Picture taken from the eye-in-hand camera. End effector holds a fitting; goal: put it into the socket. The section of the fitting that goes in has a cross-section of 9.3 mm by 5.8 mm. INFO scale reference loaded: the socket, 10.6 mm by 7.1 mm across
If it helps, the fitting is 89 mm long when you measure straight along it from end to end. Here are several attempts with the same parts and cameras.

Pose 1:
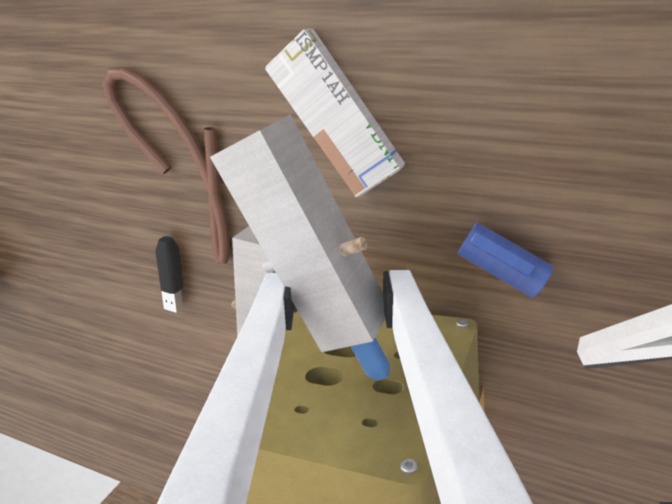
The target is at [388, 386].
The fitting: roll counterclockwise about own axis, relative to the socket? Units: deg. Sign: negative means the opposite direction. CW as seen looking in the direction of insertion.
0

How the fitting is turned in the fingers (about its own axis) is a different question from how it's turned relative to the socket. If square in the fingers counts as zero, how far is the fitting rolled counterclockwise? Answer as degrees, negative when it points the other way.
-26

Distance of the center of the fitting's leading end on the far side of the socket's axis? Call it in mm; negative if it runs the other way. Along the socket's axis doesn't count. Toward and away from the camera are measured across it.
-3.4

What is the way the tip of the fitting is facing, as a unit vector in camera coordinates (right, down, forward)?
[0.45, 0.85, 0.25]

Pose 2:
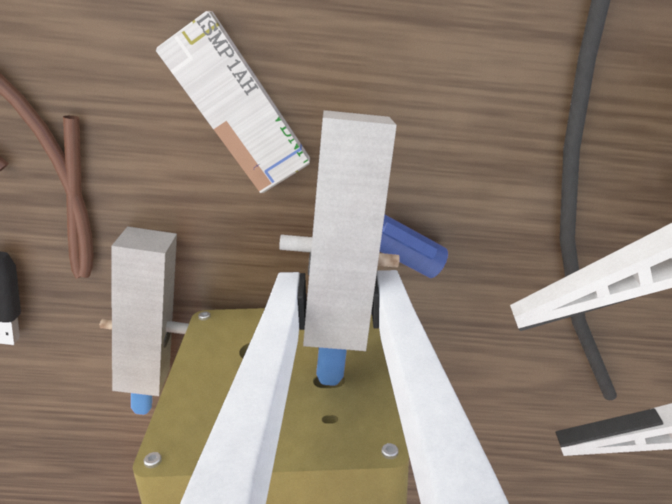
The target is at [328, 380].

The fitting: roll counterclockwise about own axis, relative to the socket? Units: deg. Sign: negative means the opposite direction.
-1

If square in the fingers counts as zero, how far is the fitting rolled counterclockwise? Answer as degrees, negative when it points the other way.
0

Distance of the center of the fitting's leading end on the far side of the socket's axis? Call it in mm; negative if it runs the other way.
-1.9

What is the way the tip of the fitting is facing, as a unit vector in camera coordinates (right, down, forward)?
[-0.10, 0.93, 0.35]

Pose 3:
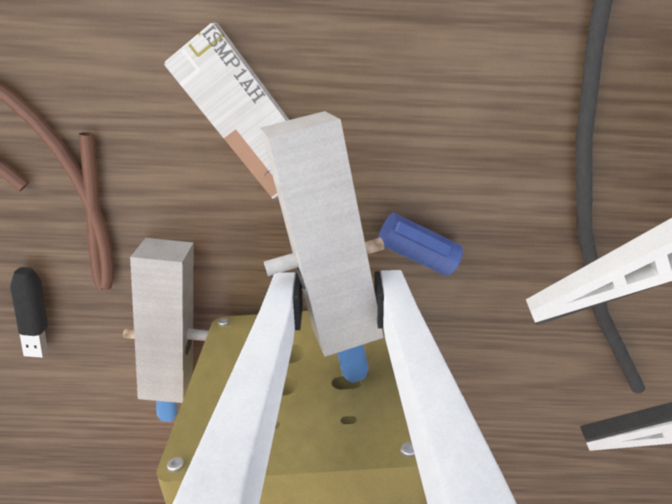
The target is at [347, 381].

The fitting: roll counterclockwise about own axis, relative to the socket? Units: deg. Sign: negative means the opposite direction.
14

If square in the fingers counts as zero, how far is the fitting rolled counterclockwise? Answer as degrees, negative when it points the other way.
14

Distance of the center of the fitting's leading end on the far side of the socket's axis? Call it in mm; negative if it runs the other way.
-0.3

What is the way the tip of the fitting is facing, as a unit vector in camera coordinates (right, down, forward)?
[0.20, 0.89, 0.41]

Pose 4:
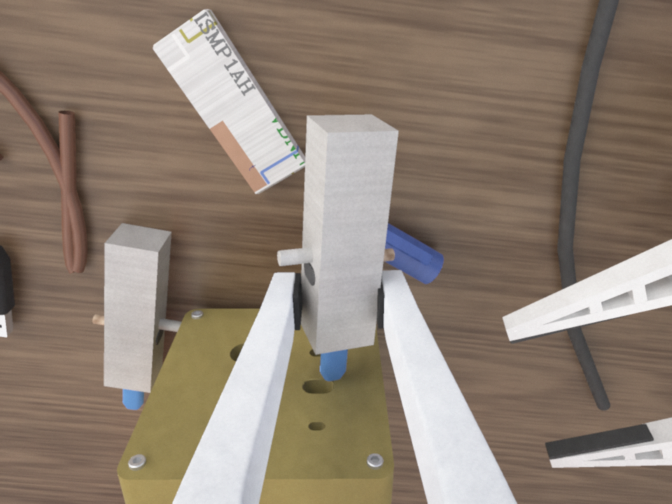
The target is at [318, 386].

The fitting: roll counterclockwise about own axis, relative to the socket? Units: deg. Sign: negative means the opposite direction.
19

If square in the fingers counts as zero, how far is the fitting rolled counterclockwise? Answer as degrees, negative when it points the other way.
19

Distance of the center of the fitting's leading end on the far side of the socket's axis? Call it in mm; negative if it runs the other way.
3.1

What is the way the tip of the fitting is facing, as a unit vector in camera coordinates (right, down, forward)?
[-0.06, 0.89, 0.46]

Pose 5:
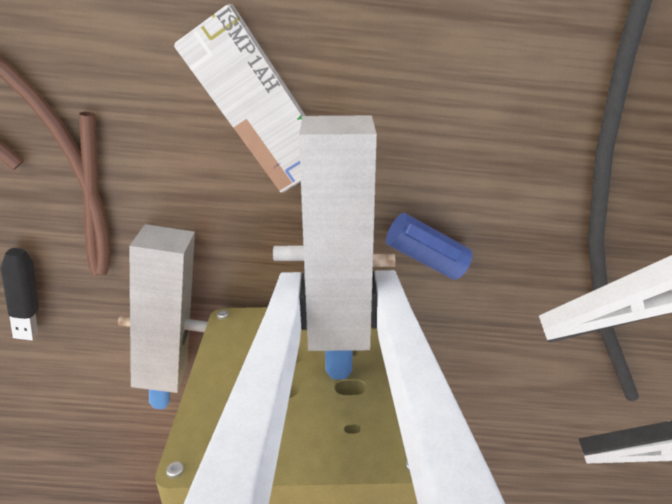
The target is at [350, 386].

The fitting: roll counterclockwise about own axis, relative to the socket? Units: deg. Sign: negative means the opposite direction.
0

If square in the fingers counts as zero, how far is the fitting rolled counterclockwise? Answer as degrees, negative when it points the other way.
0

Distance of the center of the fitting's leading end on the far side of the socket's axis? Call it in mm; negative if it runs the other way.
5.6

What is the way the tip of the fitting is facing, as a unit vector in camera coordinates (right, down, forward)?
[0.01, 0.88, 0.48]

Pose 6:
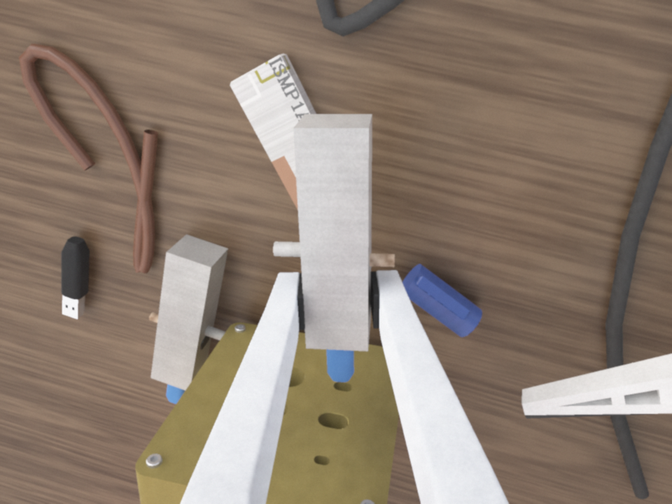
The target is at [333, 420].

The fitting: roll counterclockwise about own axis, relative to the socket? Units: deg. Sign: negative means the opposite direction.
5

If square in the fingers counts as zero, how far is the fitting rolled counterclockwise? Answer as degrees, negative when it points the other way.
-7

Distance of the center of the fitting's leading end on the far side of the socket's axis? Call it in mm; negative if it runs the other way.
2.4

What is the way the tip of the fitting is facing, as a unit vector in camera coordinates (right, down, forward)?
[0.02, 0.90, 0.43]

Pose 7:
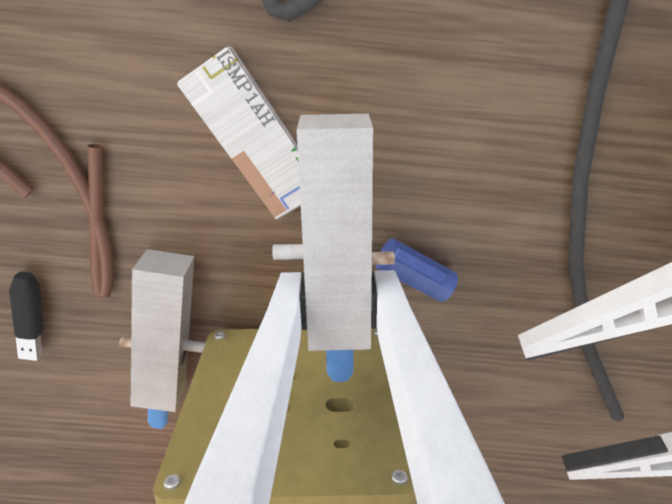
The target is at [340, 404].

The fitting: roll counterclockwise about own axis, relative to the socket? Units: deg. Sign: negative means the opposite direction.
0

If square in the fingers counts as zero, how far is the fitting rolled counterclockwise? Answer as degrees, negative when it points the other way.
0

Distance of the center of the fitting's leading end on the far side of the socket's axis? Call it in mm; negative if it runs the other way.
0.0

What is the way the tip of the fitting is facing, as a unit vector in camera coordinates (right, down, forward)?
[0.02, 0.90, 0.44]

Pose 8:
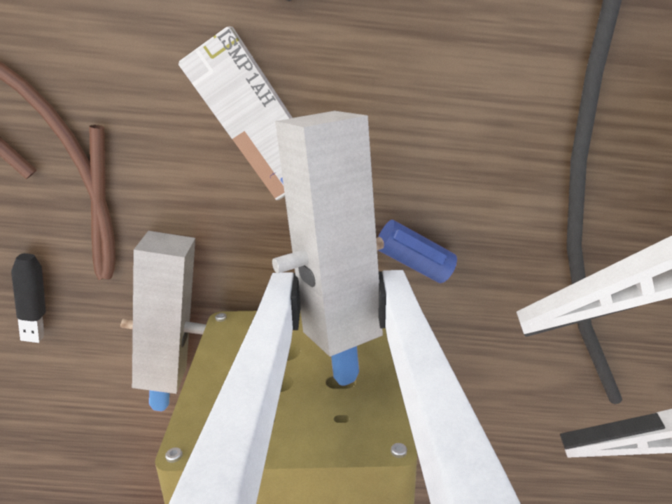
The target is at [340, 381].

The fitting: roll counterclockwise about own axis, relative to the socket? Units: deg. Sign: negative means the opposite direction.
30

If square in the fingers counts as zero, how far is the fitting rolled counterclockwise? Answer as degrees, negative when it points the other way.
30

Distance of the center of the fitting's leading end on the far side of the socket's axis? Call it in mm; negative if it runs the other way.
-6.8

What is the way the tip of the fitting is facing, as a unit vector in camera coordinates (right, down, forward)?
[0.09, 0.92, 0.38]
